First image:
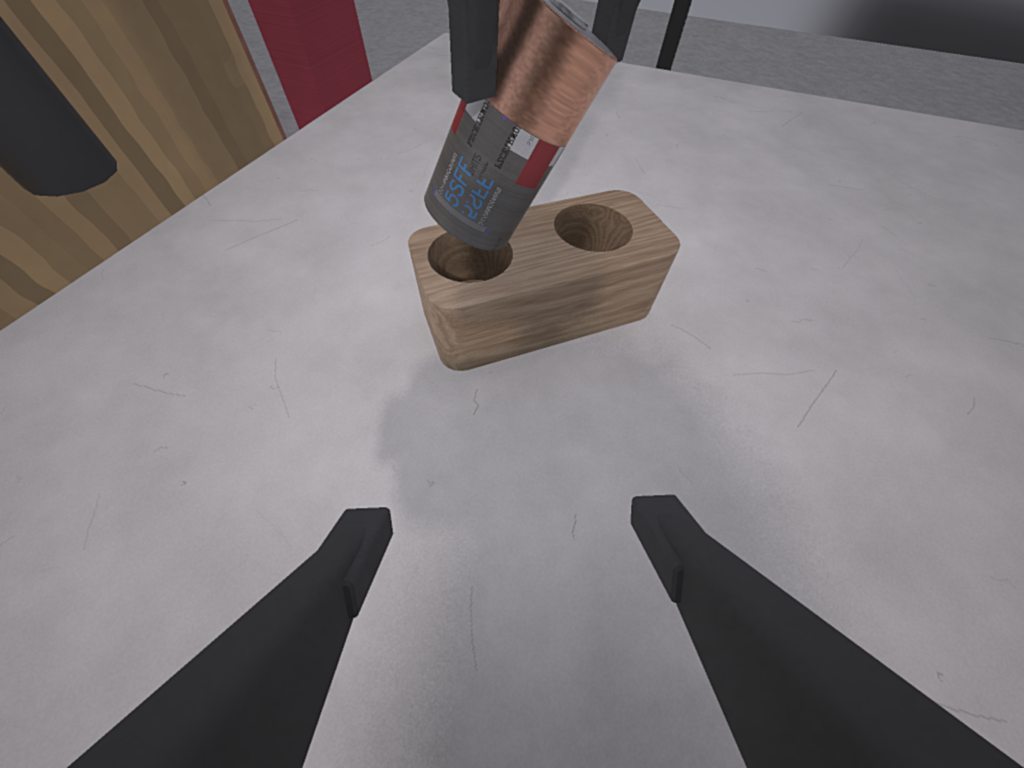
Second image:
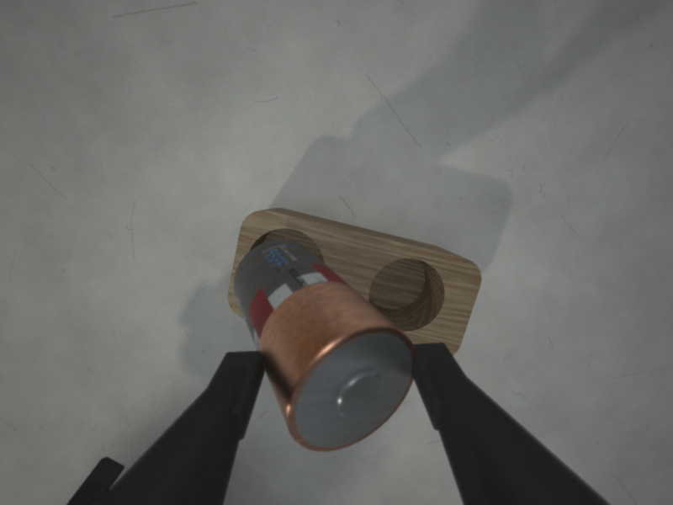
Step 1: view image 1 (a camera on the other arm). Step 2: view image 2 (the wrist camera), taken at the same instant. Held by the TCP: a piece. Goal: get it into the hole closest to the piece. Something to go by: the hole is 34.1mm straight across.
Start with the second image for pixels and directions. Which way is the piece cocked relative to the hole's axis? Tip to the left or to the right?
left
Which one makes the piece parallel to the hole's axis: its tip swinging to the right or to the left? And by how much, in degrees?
right, 26 deg
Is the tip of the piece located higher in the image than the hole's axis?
no
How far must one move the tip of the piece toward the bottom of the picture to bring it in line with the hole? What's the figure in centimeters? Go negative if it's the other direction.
-0.12
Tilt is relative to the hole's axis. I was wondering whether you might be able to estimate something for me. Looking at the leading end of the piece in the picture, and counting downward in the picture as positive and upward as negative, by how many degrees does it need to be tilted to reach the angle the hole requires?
+11°
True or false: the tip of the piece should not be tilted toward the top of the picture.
True
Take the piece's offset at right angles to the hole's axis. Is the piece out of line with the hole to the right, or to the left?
left
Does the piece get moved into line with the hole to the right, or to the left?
right
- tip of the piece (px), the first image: (467, 219)
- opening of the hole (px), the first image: (470, 253)
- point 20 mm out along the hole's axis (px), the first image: (467, 206)
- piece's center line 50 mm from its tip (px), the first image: (543, 64)
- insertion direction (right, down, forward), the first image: [-0.03, 0.55, 0.84]
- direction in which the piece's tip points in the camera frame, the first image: [-0.49, 0.55, 0.67]
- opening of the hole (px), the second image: (285, 267)
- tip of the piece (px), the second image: (277, 279)
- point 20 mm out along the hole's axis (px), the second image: (277, 279)
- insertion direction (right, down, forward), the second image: [-0.02, -0.17, 0.99]
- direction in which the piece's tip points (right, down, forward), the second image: [-0.45, -0.33, 0.83]
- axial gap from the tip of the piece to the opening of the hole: 1.59 cm
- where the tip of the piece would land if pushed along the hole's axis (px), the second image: (283, 270)
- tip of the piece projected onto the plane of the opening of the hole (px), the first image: (470, 255)
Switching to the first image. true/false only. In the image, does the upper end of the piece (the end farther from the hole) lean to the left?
false
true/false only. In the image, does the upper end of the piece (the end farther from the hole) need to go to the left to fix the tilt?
true
